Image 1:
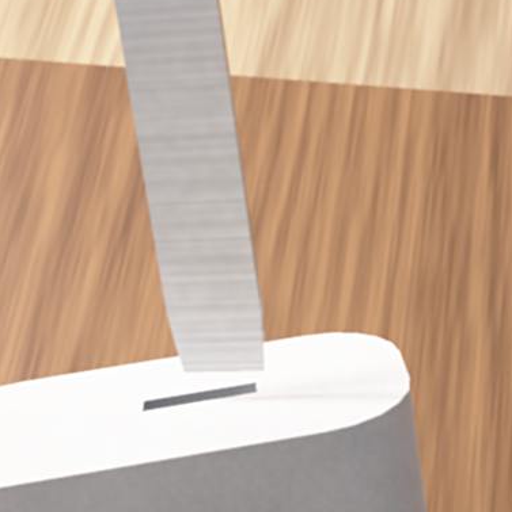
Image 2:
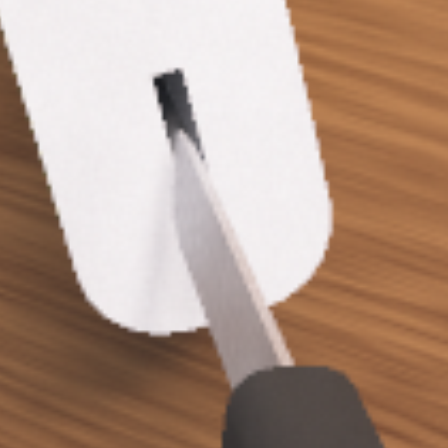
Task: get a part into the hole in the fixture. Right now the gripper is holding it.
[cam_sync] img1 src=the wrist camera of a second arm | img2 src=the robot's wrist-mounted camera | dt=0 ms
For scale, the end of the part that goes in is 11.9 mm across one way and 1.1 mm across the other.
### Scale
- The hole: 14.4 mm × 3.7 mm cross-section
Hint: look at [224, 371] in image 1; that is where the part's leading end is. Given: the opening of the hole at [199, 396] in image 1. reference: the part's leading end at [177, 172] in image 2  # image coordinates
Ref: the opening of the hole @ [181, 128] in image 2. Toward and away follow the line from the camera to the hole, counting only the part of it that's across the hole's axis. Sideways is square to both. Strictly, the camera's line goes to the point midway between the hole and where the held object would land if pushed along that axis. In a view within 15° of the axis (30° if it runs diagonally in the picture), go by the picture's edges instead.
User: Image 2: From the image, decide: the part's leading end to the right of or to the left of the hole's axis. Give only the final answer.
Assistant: Left
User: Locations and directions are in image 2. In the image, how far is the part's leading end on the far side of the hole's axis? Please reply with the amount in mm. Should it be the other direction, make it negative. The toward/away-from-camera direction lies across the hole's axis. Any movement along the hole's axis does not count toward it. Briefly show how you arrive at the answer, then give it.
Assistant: Image 2: leading end at [177, 172], hole at [181, 128]
Image 1: leading end at [224, 371], hole at [199, 396]
Let g be the gap along the axis, d the offset away from image 2's camera, and s the offset to the right in image 2
s ≈ -2.6 mm
In image 2 it looks 4.4 mm out along the axis: 0.38 g + 0.93 d + 0.02 s = 4.4
In image 1 it looks 2.5 mm out along the axis: 0.93 g + 0.03 d + 0.37 s = 2.5
Solving: g = 3.6 mm, d = 3.3 mm
So: 3.3
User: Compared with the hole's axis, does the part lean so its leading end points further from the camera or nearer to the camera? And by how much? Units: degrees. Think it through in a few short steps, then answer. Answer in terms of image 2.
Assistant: Leading end at [177, 172]
50 mm back along its center line: [268, 396]
If it were straight, that would be at [265, 381]
The difference has a component of 14.9 px further from the camera
At about 9.61 px/mm, that's 14.9 / 9.61 = 1.6 mm
Its tail end leans asin(1.6 / 50) = 2° that way, so its leading end points nearer to the camera
So: 2 degrees nearer
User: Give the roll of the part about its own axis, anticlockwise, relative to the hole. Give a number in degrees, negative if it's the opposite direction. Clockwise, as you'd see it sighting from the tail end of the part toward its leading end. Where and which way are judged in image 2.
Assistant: -18
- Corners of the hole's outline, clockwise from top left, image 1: [143, 400], [256, 381], [257, 392], [141, 411]
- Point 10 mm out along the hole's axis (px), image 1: [185, 322]
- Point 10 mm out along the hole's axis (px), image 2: [195, 159]
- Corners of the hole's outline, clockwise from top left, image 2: [151, 76], [181, 67], [210, 178], [180, 187]
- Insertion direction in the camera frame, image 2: [-0.01, -0.46, 0.89]
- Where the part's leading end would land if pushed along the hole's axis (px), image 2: [172, 161]
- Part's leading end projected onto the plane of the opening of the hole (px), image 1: [229, 397]
